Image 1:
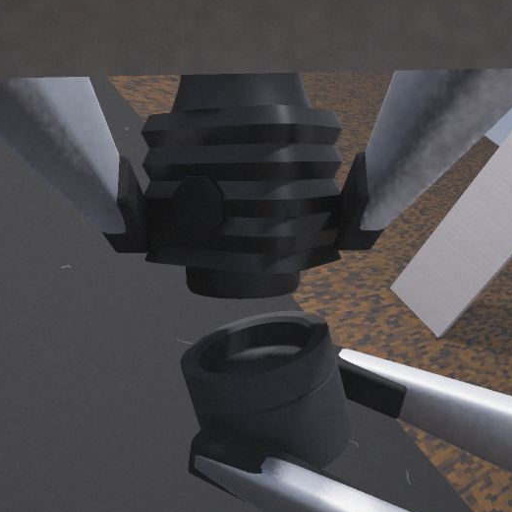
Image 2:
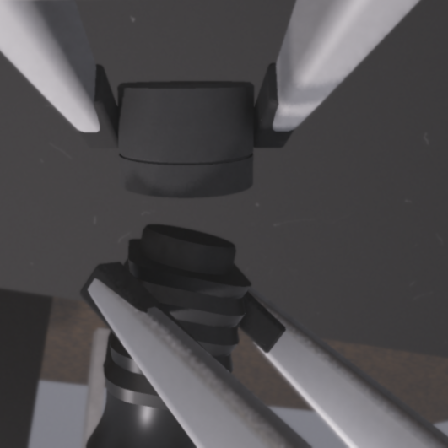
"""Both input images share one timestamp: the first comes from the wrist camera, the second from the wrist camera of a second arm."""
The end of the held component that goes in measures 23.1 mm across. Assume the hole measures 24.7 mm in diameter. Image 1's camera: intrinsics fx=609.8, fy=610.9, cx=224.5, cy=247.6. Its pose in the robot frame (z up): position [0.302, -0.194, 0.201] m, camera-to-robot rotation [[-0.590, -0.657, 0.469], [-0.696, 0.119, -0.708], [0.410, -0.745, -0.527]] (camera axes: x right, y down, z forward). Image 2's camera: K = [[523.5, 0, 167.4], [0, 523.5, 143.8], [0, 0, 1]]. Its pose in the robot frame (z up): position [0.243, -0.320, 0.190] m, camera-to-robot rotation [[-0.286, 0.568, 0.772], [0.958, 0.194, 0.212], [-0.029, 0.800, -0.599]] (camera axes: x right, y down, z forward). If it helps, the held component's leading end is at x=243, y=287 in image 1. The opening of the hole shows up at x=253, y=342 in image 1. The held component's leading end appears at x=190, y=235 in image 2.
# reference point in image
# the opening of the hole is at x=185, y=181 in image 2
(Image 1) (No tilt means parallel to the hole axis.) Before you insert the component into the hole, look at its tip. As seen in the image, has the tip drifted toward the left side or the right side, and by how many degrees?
The left side, 15 degrees

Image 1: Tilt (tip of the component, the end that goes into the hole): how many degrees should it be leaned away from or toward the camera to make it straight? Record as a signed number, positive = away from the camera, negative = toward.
5°

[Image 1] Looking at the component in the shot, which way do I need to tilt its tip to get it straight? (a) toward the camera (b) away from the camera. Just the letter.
b

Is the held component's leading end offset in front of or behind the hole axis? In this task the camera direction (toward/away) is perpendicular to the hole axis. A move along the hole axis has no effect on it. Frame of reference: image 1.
In front
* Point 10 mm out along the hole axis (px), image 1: x=241, y=298
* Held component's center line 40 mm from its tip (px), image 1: x=240, y=86
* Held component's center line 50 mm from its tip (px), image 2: x=146, y=438
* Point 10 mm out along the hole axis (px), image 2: x=186, y=221
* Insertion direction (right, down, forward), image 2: [-0.01, -0.99, -0.14]
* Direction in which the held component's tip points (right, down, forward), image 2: [0.21, -0.98, 0.02]
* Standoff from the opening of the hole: 12.8 mm
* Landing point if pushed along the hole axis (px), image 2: x=190, y=183
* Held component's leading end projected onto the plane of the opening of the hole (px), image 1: x=259, y=344
